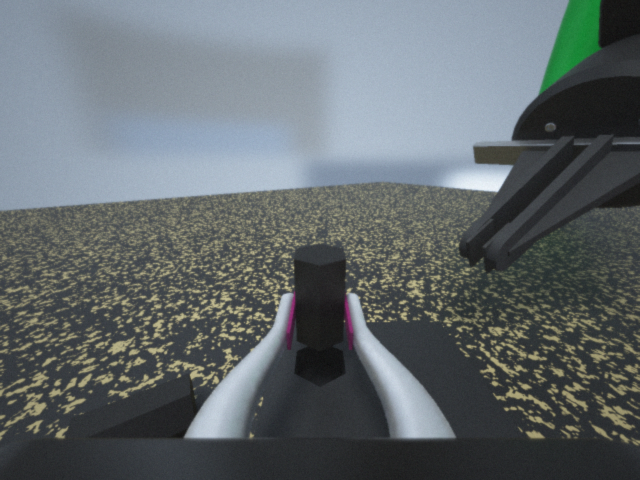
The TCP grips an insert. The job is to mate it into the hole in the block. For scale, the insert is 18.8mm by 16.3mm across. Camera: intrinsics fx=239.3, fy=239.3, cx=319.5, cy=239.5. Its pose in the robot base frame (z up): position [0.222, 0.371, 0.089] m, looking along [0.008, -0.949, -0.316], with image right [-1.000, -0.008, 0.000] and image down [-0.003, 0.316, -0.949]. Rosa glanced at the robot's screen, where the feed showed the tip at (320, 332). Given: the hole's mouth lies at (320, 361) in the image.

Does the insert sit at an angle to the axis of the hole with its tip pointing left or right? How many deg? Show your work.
Tip at (320, 332)
30 mm back along its center line: (320, 256)
If it were straight, that would be at (320, 256)
The difference has a component of 0.0 px right
At about 3.04 px/mm, that's 0.0 / 3.04 = 0.0 mm
Its upper end leans asin(0.0 / 30) = 0° that way
Answer: 0°
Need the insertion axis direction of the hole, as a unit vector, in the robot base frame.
[0.00, 0.00, -1.00]
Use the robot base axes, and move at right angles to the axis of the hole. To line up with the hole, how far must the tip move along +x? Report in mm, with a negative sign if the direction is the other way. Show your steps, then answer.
Move right ≈ 0.0 mm, along [-1.00, -0.01, 0.00]
Move farther from the camera ≈ 0.0 mm, along [0.01, -1.00, 0.00]
x: 0.0 × -1.0 + 0.0 × 0.01 = 0.0 mm
Answer: 0.0
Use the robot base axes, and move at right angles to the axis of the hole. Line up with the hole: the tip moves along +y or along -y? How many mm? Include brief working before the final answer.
Move right ≈ 0.0 mm, along [-1.00, -0.01, 0.00]
Move farther from the camera ≈ 0.0 mm, along [0.01, -1.00, 0.00]
y: 0.0 × -0.01 + 0.0 × -1.0 = 0.0 mm
Answer: 0.0 mm
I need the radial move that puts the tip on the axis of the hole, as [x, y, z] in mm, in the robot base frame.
[0.0, 0.0, 0.0]
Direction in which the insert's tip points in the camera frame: [0.00, 0.95, 0.32]
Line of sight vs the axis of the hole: 45°
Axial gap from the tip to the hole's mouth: 13.8 mm
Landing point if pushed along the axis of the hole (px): (320, 361)
